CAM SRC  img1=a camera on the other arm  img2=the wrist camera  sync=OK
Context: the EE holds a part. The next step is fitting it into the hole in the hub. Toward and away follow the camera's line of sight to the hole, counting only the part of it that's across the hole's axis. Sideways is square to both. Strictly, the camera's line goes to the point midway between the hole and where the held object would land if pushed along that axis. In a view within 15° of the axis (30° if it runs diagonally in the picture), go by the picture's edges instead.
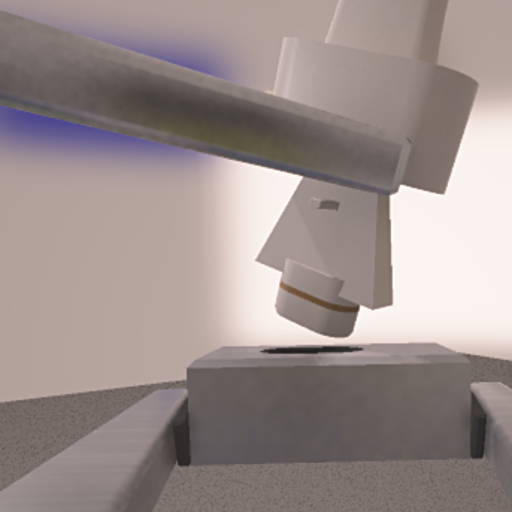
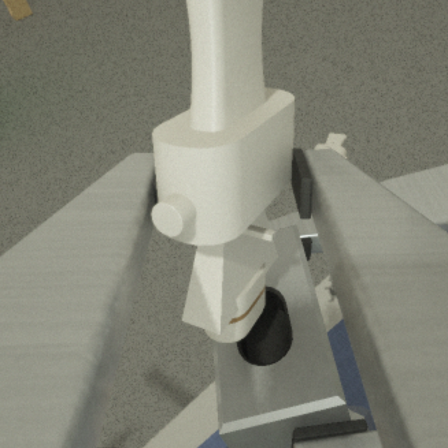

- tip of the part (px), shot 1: (312, 321)
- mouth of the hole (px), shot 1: (312, 350)
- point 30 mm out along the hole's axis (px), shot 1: (308, 192)
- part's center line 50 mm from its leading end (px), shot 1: (380, 51)
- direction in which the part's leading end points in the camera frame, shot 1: [-0.25, 0.90, 0.36]
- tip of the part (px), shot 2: (235, 316)
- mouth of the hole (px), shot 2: (262, 323)
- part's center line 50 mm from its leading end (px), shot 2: (230, 103)
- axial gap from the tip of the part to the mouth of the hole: 0.005 m
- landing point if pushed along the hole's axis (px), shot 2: (240, 328)
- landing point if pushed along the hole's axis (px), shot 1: (313, 347)

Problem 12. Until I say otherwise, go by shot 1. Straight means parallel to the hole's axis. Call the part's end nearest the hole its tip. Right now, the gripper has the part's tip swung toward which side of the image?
Left

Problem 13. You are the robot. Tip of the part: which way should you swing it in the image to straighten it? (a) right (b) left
a

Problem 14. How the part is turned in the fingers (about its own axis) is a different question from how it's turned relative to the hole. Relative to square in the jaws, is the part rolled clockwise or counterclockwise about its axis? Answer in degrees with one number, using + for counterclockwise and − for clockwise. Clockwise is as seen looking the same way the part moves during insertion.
-28.5

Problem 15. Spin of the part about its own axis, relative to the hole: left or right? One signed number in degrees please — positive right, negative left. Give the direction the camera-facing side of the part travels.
-31.6

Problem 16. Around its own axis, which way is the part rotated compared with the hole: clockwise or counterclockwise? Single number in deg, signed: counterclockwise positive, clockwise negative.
-31.6

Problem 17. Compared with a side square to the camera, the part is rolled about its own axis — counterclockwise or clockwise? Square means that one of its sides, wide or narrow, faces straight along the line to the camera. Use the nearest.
clockwise

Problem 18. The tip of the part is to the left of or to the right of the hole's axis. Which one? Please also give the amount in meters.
0.000 m

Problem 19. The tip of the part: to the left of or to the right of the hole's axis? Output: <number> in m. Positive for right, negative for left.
0.000

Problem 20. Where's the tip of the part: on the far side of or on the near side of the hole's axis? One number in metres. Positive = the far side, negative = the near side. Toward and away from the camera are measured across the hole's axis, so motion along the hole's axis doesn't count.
0.005

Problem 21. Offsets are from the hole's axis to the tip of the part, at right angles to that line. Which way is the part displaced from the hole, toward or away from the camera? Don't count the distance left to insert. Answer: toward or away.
away

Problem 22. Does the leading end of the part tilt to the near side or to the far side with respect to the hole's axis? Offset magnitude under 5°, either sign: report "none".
far side

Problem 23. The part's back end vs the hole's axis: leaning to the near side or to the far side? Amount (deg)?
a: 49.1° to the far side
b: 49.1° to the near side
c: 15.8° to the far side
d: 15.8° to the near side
d

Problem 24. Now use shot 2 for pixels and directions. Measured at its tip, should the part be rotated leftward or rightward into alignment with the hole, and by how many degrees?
Rightward, 18.2°

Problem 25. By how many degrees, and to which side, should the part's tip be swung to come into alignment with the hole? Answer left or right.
18.2 degrees, right
